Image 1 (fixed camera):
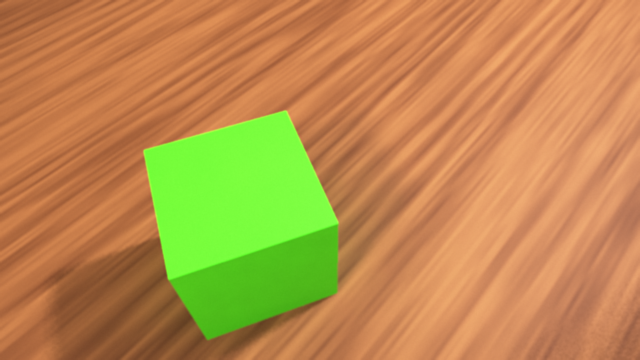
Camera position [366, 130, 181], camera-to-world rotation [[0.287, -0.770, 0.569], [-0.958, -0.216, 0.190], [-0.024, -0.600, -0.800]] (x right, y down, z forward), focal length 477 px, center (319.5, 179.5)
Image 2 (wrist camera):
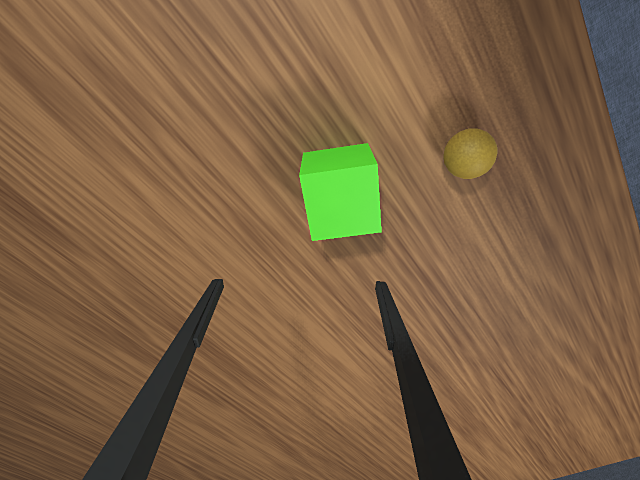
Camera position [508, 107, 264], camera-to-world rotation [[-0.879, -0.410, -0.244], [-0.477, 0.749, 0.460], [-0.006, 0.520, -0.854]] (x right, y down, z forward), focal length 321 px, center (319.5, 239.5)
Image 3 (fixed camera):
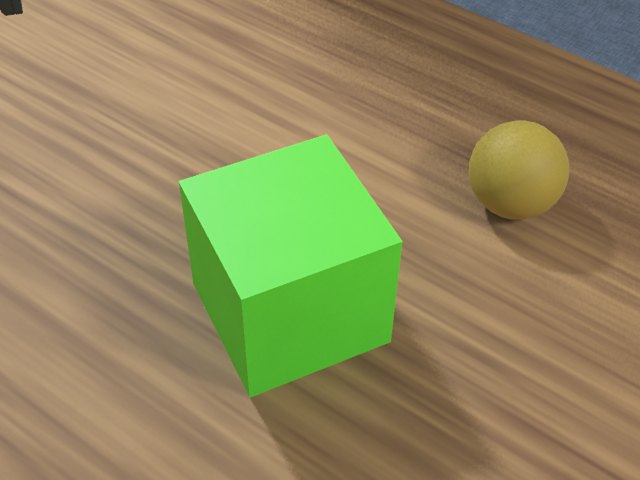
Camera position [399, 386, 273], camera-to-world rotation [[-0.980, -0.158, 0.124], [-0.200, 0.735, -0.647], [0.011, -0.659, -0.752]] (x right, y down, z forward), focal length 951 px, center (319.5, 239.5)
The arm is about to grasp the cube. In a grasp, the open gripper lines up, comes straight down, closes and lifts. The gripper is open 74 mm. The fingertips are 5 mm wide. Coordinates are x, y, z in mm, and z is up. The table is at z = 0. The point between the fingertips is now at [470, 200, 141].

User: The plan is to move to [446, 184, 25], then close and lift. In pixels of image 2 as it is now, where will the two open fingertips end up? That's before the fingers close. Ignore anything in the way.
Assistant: [298, 187] and [391, 189]

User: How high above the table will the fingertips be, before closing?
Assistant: 25 mm

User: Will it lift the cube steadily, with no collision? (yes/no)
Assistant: yes

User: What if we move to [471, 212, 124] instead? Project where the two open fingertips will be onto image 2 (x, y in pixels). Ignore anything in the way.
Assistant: [223, 276] and [357, 278]

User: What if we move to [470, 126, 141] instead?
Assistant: [289, 149] and [482, 152]

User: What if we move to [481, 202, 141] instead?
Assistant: [201, 277] and [354, 279]

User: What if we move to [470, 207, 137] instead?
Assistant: [221, 286] and [367, 288]
